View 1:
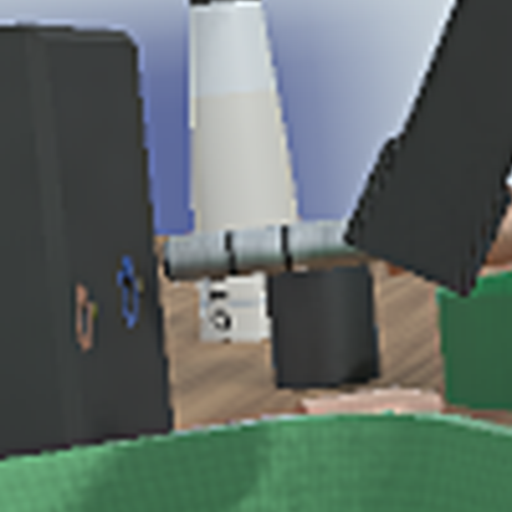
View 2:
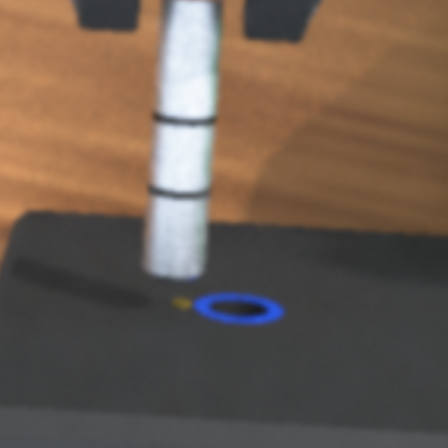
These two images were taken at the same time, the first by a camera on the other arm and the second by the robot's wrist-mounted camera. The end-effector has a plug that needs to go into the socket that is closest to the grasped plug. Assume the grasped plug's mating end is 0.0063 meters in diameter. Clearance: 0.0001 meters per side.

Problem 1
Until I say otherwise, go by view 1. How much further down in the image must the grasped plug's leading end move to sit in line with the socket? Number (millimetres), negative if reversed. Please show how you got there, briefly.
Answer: Tip at (164, 260), socket at (128, 291)
Gap along the axis ≈ 4.0 mm
Pushed straight in, it lands at (136, 263)
Its miss has a component of 27.5 px up in the image
Scale that way ≈ 7.48 px/mm
Offset = 27.5 / 7.48 = 3.7 mm
Answer: +3.7
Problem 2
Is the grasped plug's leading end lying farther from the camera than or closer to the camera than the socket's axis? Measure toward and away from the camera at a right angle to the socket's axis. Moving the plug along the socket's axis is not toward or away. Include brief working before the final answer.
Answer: View 1: tip at (164, 260), socket at (128, 291)
View 2: tip at (172, 276), socket at (238, 308)
Let g be the gap along the axis, d the offset away from view 1's camera, and s the offset downward in view 1
s ≈ -3.7 mm
In view 1 it looks 5.2 mm out along the axis: 0.98 g + 0.19 d = 5.2
In view 2 it looks -7.1 mm across the axis (right is positive): -1.0 d + 0.02 s = -7.1
Solving: g = 3.9 mm, d = 7.0 mm
Answer: Farther
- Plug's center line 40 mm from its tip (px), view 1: (459, 230)
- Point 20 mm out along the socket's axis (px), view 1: (277, 278)
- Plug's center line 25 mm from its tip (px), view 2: (189, 37)
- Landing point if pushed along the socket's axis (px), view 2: (170, 313)
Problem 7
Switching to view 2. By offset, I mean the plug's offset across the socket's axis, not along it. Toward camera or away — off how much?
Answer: 3.4 mm toward the camera.
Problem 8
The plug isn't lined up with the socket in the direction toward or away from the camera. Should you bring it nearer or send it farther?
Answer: Farther
